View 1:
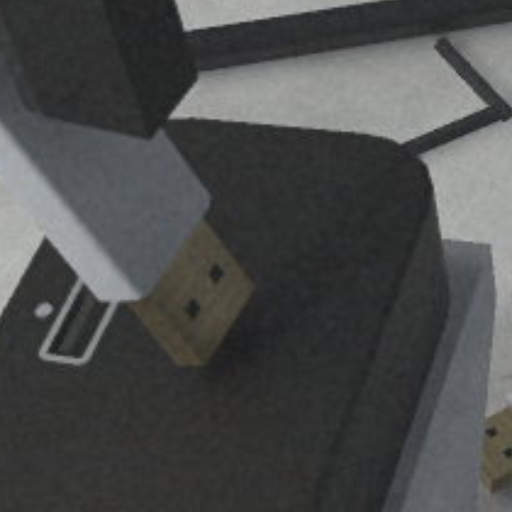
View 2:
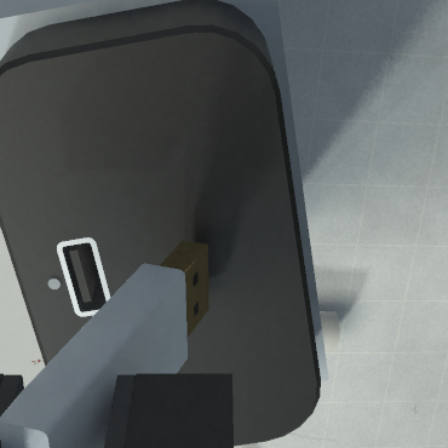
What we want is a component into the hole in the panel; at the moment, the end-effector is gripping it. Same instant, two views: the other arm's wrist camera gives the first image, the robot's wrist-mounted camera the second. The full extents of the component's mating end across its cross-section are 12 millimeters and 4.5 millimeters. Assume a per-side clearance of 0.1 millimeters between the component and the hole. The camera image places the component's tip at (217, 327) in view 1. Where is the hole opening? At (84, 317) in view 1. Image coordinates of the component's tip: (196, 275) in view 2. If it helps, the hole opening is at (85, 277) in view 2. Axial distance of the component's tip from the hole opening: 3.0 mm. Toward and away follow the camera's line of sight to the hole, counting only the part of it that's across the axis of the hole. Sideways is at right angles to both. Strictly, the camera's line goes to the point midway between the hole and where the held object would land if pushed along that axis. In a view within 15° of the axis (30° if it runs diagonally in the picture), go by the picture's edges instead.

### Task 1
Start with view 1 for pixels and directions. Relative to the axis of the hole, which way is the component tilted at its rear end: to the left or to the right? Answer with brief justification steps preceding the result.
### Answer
Leading end at (217, 327)
30 mm back along its center line: (59, 124)
If it were straight, that would be at (150, 123)
The difference has a component of 84.8 px to the left
At about 10.13 px/mm, that's 84.8 / 10.13 = 8.4 mm
Its rear end leans asin(8.4 / 30) = 16° that way, so its leading end points to the right
So: Left
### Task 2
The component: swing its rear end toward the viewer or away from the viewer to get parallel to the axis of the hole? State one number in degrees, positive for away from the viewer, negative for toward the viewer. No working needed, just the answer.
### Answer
-15
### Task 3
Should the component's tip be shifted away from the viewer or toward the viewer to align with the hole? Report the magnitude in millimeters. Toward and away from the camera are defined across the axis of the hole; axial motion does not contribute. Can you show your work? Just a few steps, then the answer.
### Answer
View 1: leading end at (217, 327), hole at (84, 317)
View 2: leading end at (196, 275), hole at (85, 277)
Let g be the gap along the axis, d the offset away from view 1's camera, and s the offset to the right in view 1
s ≈ 13.9 mm
In view 1 it looks -6.6 mm out along the axis: 0.72 g + 0.7 d - 0.04 s = -6.6
In view 2 it looks 16.9 mm across the axis (right is positive): -0.89 d + 0.46 s = 16.9
Solving: g = 3.1 mm, d = -11.8 mm
So: Away, 11.8 mm
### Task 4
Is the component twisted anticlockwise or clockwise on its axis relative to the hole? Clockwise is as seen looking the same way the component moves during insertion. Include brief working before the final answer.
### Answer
Across its leading end, its midline runs from (191, 366) to (242, 288)
Matched to the hole, that would run from (198, 366) to (235, 289)
So it's rolled about 10° clockwise
So: Clockwise
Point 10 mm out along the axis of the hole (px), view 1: (59, 258)
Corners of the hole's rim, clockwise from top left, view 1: (86, 277), (121, 281), (82, 359), (45, 354)
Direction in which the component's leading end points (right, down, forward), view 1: [0.47, 0.65, 0.60]
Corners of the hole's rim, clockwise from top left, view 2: (61, 246), (90, 241), (108, 307), (80, 312)
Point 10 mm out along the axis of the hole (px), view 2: (78, 307)
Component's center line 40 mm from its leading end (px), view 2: (77, 419)
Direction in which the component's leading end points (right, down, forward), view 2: [0.35, -0.50, 0.79]
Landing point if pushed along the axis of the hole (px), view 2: (196, 266)
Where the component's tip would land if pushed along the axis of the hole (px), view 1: (223, 344)
